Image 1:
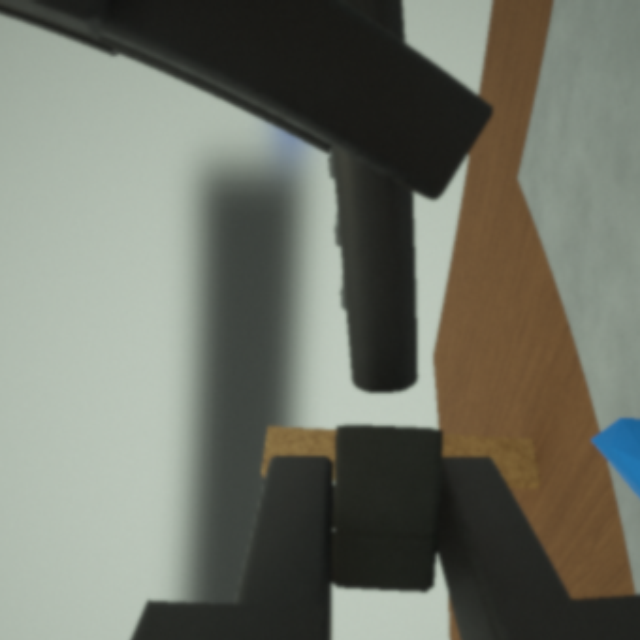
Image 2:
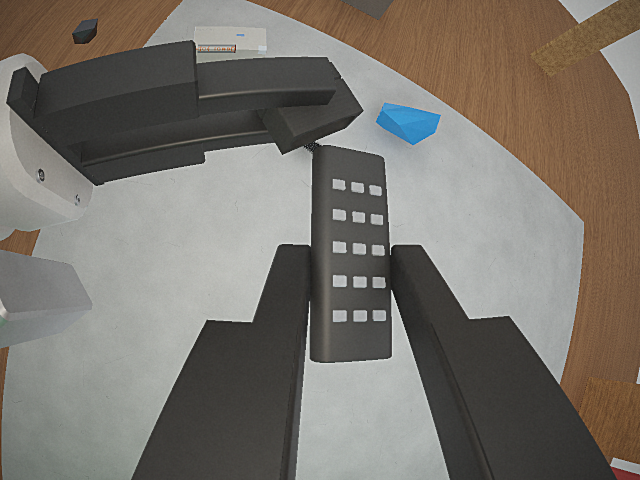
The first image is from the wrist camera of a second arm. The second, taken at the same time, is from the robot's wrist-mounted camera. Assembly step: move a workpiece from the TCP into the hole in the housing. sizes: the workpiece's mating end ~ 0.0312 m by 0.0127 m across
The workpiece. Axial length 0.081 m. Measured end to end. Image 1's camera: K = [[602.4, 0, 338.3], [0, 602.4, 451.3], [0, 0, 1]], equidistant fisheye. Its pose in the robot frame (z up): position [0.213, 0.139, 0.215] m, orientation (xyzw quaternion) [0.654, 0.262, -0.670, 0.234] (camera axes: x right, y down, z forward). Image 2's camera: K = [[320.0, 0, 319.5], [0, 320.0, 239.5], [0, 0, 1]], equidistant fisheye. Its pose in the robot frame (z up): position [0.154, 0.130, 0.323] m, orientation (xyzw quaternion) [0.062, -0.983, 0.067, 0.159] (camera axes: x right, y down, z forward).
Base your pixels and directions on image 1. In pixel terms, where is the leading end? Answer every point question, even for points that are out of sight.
(383, 354)
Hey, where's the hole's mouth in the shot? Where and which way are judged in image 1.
(389, 426)
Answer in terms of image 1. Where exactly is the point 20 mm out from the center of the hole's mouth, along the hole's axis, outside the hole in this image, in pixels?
(393, 327)
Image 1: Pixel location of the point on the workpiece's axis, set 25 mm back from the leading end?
(377, 238)
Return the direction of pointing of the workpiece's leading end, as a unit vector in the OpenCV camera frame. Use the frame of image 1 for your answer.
[0.08, 0.79, 0.61]
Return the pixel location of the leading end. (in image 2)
(349, 156)
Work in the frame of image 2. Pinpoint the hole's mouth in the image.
(323, 131)
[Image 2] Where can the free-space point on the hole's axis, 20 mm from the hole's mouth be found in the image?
(347, 171)
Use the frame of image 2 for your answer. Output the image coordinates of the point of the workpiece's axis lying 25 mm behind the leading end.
(350, 212)
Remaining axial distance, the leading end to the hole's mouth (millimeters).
14.7 mm
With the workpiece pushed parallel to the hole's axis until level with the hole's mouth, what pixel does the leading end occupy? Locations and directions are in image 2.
(331, 127)
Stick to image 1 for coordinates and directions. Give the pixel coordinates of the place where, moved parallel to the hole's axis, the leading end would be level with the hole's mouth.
(380, 426)
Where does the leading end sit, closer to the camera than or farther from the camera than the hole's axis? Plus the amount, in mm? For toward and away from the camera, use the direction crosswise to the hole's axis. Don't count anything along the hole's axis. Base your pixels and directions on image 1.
3.5 mm farther
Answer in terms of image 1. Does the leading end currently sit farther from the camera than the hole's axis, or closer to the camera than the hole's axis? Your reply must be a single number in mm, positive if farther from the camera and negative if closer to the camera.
3.5
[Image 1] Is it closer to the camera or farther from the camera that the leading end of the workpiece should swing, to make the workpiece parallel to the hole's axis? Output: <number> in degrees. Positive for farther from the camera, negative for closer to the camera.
-35
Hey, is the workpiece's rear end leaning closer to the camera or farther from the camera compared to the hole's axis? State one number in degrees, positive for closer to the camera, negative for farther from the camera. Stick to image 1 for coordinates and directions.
35
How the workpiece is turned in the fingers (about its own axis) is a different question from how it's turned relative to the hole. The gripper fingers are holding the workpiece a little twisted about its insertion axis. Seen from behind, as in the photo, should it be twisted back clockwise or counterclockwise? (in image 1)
Counterclockwise
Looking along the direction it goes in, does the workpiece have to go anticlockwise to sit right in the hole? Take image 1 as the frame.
No
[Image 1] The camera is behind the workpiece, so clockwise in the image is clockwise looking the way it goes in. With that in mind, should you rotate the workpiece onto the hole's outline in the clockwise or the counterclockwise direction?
Rotate it in the clockwise direction.
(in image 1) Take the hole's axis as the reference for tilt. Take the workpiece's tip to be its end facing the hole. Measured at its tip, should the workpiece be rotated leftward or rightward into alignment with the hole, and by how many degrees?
Leftward, 4°
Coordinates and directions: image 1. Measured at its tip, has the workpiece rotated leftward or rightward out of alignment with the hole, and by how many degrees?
Rightward, 4°
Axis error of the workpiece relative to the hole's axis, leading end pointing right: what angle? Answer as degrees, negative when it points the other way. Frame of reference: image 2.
25
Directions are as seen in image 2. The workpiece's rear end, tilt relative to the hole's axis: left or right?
left
